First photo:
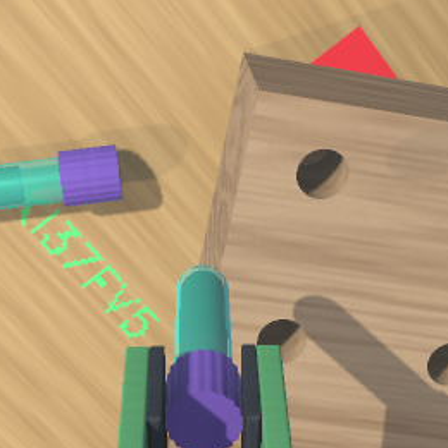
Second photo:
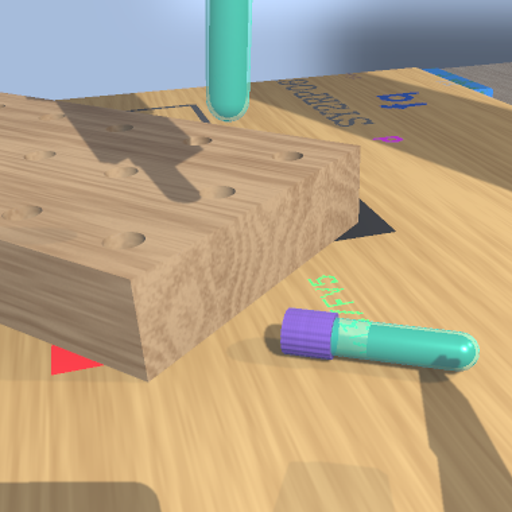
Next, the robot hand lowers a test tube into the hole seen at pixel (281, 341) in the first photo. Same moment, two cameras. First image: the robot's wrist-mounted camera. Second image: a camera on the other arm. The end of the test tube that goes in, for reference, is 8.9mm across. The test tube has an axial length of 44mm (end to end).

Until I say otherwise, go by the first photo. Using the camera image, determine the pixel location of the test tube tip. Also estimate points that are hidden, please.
(202, 279)

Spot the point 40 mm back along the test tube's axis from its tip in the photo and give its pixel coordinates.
(204, 406)

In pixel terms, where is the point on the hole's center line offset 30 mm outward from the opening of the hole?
(304, 417)

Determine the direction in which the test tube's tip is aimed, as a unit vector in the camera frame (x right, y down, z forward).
[-0.01, -0.52, 0.86]

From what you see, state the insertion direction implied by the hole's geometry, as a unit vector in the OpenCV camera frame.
[-0.09, -0.47, 0.88]

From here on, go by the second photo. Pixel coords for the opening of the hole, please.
(217, 192)

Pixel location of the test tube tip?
(227, 120)

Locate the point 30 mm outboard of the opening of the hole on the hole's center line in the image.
(206, 76)

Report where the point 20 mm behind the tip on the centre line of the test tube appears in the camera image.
(228, 16)

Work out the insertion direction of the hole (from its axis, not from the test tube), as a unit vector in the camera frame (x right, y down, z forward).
[0.02, 0.85, 0.52]

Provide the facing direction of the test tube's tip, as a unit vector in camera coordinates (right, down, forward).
[-0.07, 0.86, 0.50]

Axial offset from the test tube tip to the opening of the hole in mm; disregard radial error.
26.9 mm

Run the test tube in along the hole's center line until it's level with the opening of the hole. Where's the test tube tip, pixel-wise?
(236, 239)

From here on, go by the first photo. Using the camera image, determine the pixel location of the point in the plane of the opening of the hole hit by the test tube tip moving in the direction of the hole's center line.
(190, 220)

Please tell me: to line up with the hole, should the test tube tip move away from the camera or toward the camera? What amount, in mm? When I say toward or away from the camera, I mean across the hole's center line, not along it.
Away, 30.0 mm

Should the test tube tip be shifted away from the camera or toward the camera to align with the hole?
Away

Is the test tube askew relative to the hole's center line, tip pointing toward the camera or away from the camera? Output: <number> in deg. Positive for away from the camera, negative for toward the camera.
-2

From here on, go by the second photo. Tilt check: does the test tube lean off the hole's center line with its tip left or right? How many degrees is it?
Left, 5°

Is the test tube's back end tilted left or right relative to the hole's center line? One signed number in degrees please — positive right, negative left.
5

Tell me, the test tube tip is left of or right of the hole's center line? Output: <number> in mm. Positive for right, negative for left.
3.8
